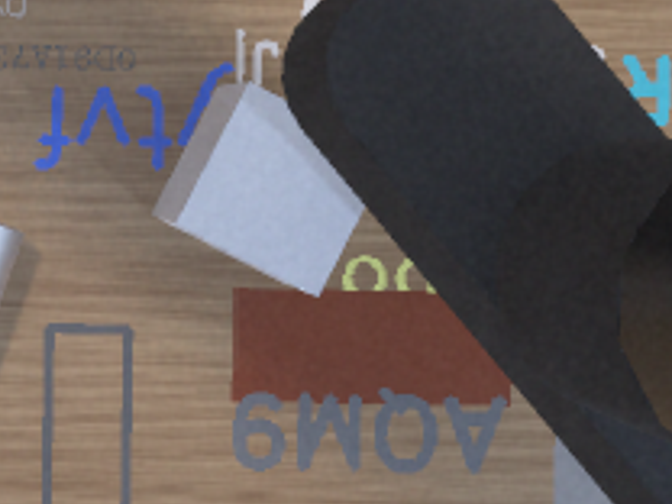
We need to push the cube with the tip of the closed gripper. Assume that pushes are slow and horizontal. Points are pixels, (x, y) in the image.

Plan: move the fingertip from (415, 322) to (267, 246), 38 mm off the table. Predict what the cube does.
It slides, and turns clockwise by about 35° (seen from above).

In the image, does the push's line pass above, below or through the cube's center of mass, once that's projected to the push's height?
Below it

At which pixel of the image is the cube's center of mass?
(265, 186)

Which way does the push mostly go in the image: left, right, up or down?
left
